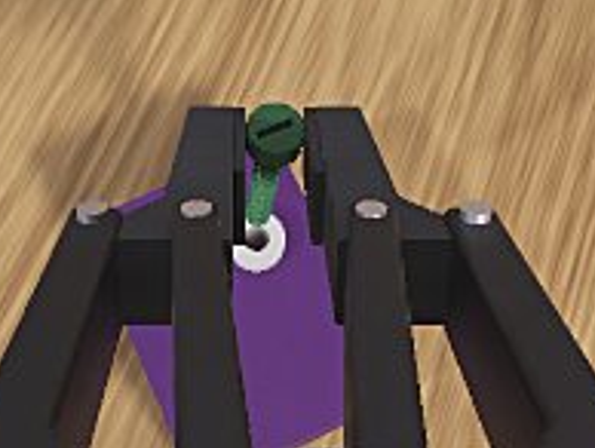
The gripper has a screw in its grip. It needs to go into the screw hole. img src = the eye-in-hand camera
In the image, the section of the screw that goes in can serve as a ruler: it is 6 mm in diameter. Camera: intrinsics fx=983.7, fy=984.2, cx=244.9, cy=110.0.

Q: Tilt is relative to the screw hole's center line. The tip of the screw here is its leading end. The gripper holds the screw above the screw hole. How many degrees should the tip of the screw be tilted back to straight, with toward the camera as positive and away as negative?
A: -3.2°

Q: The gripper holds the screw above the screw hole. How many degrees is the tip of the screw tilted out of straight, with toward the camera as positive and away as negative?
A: +3.2°

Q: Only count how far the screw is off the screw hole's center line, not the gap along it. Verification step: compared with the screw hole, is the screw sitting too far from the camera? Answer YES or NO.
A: YES

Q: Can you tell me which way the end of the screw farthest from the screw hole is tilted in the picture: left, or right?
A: Right

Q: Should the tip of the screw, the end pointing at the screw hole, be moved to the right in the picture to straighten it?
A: Yes
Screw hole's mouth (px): (256, 238)
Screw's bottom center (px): (257, 214)
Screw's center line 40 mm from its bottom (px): (273, 140)
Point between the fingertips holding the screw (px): (274, 141)
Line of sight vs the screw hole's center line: 16.7 degrees
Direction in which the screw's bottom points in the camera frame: [-0.07, 0.45, 0.89]
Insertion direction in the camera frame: [-0.03, 0.41, 0.91]
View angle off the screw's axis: 21.2 degrees
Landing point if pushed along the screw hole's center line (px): (255, 231)
